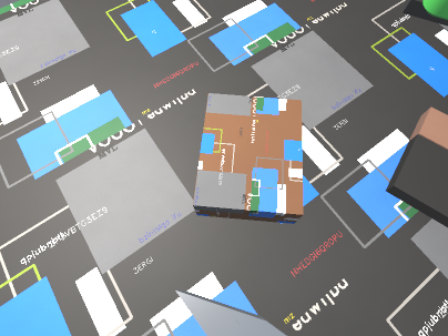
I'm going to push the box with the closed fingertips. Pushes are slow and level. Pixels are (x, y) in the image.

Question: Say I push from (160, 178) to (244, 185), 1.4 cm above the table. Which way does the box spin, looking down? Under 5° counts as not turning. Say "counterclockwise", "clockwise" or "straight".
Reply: counterclockwise
